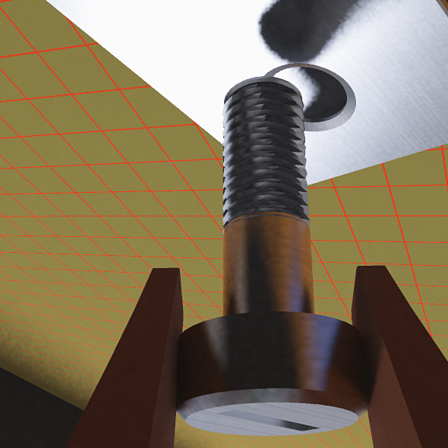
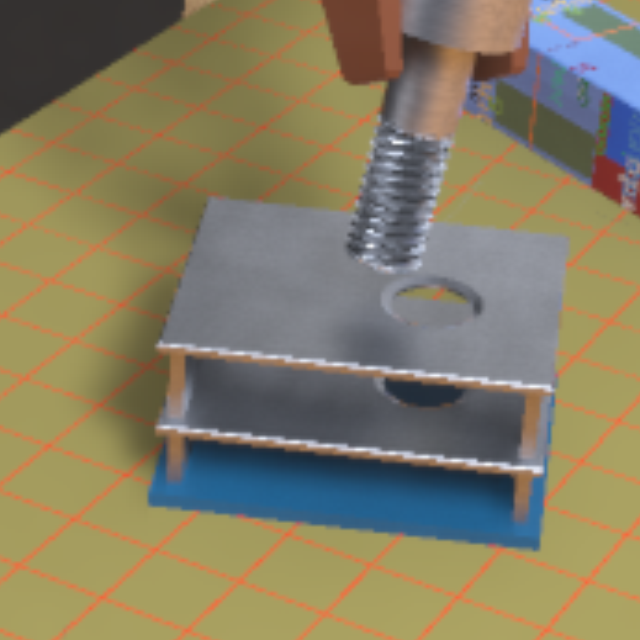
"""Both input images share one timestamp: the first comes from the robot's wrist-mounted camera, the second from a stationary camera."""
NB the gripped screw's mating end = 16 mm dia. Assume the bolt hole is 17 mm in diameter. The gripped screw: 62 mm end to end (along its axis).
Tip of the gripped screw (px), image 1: (262, 101)
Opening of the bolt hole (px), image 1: (305, 99)
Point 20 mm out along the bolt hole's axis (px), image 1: (287, 179)
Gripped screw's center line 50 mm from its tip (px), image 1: (269, 347)
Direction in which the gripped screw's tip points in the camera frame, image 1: [0.00, -0.93, 0.38]
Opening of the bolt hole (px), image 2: (432, 301)
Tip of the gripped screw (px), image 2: (381, 258)
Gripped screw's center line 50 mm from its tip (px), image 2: (444, 20)
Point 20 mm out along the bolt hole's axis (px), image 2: (439, 213)
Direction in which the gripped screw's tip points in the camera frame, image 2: [-0.24, 0.86, 0.45]
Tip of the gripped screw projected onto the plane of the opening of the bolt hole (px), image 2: (378, 295)
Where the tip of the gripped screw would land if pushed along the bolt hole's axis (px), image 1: (271, 67)
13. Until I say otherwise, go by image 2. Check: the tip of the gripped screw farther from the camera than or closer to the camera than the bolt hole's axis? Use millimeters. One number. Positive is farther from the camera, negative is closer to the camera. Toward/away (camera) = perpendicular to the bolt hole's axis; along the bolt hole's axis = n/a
0.5
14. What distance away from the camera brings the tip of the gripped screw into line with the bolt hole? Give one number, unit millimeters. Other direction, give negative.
-0.5
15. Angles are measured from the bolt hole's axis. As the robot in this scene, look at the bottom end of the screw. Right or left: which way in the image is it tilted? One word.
left
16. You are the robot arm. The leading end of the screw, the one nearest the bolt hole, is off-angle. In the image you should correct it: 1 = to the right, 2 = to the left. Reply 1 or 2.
1
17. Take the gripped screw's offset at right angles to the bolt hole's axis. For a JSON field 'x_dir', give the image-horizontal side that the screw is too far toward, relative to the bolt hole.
left
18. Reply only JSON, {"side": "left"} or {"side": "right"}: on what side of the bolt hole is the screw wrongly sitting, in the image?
{"side": "left"}
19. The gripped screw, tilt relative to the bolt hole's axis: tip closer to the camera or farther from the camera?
Closer
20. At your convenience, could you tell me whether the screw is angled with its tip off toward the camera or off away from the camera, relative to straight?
Toward
